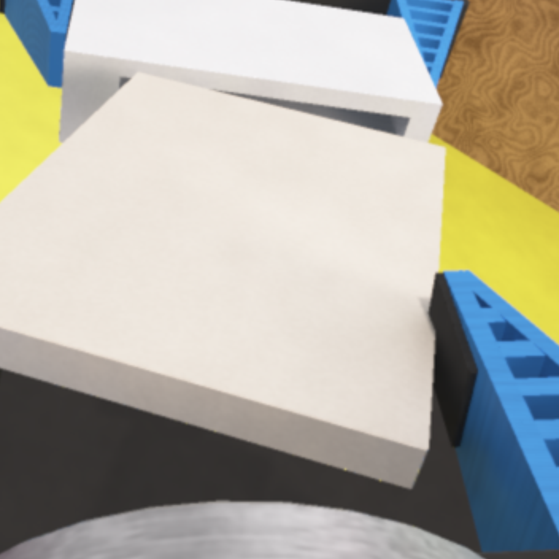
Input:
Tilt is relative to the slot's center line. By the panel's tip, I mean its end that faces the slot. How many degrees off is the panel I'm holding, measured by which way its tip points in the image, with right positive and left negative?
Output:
13°

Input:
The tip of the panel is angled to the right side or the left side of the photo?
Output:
It is angled to the right side.

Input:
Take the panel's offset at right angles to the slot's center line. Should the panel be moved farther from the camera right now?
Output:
Yes

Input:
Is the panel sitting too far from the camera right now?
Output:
No

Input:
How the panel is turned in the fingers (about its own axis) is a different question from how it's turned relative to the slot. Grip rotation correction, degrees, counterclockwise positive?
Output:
+12°

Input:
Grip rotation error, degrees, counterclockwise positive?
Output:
-12°

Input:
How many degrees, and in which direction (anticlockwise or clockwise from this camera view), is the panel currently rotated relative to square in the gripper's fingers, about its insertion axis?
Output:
12°, clockwise

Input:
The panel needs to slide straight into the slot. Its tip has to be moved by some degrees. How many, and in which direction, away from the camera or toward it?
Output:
13 degrees, toward the camera.

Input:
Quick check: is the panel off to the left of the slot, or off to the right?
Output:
It's off to the right.

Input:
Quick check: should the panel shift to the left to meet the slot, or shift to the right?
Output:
It should shift to the left.

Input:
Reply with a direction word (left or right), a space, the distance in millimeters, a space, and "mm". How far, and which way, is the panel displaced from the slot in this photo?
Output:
right 3.6 mm
